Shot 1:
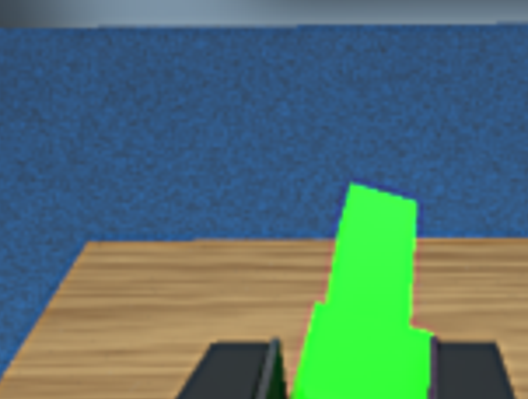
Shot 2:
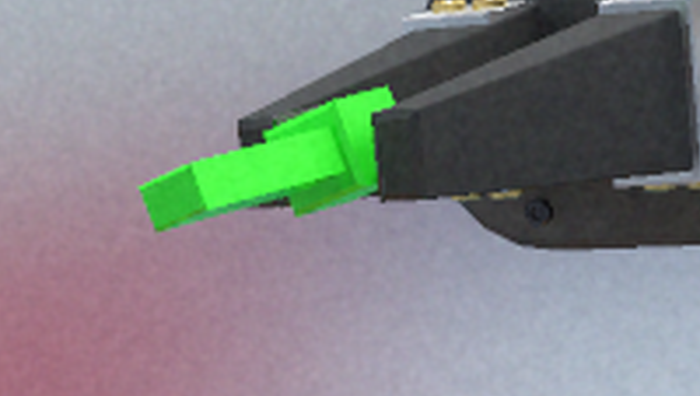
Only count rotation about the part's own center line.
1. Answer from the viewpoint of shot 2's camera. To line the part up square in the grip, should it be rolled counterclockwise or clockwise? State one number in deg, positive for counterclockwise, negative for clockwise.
-17.8

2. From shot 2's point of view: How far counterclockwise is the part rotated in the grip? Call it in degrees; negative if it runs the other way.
17.8

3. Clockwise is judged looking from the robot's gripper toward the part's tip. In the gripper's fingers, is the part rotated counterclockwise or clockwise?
Clockwise

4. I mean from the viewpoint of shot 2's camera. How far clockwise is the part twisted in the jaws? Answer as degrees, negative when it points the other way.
-17.8
